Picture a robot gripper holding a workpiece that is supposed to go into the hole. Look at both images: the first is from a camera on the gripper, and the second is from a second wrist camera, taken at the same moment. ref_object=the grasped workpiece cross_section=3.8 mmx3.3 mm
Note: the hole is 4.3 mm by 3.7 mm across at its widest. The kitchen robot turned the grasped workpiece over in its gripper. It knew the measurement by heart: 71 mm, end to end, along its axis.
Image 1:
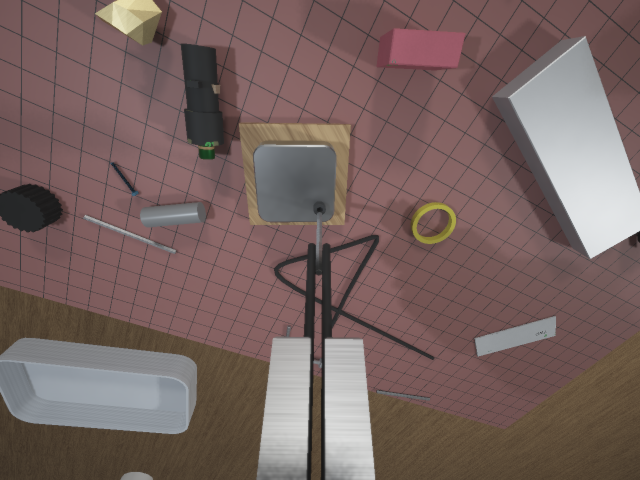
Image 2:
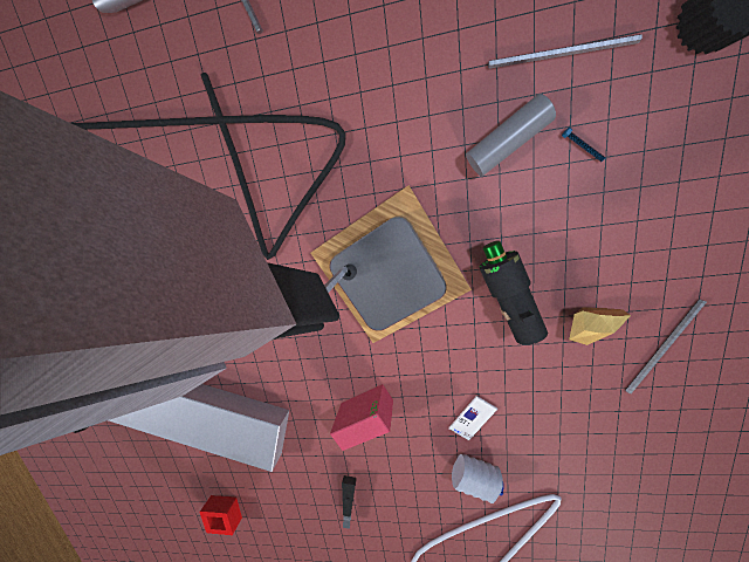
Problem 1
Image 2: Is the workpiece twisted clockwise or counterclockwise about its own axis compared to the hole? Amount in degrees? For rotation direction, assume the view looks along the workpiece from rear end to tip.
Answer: Hard to tell from this view: probably between 5 degrees clockwise and 38 degrees counterclockwise. A closer look or another angle would help.

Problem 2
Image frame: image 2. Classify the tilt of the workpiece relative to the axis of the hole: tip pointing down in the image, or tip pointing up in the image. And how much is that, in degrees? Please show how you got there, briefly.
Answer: Tip at (344, 269)
30 mm back along its center line: (332, 282)
If it were straight, that would be at (330, 283)
The difference has a component of 1.1 px up in the image
At about 2.03 px/mm, that's 1.1 / 2.03 = 0.5 mm
Its rear end leans asin(0.5 / 30) = 1° that way, so its tip points down in the image
Answer: down, 1 degree

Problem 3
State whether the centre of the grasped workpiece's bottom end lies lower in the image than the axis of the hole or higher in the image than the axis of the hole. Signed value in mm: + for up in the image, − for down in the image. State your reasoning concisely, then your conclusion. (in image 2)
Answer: Tip at (344, 269), hole at (347, 273)
Gap along the axis ≈ 0.7 mm
Pushed straight in, it lands at (345, 269)
Its miss has a component of 4.1 px up in the image
Scale that way ≈ 1.69 px/mm
Offset = 4.1 / 1.69 = 2.4 mm
Answer: 2.4

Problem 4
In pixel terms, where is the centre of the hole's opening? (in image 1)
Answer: (319, 210)

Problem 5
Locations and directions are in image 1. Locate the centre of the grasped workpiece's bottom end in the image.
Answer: (319, 214)

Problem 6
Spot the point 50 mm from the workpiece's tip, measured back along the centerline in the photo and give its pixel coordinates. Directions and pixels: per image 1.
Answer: (319, 250)

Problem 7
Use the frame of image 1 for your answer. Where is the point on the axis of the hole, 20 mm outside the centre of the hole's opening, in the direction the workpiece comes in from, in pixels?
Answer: (320, 222)

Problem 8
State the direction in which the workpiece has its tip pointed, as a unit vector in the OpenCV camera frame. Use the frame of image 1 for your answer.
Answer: [0.00, -0.47, 0.88]

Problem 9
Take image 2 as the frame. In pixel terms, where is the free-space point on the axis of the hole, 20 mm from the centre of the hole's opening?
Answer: (339, 282)

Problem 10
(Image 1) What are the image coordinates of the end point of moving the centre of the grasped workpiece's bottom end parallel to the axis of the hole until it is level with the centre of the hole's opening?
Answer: (319, 213)
